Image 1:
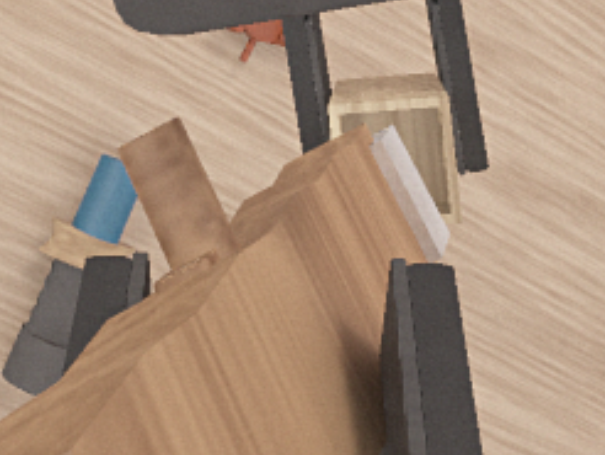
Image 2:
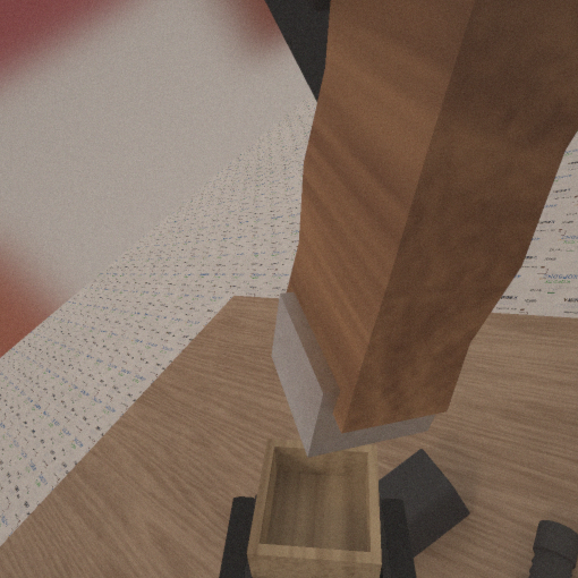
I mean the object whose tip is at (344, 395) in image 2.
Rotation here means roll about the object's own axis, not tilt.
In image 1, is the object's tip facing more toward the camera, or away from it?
away

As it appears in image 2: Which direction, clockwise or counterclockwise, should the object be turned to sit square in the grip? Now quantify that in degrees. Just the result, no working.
clockwise, 30°
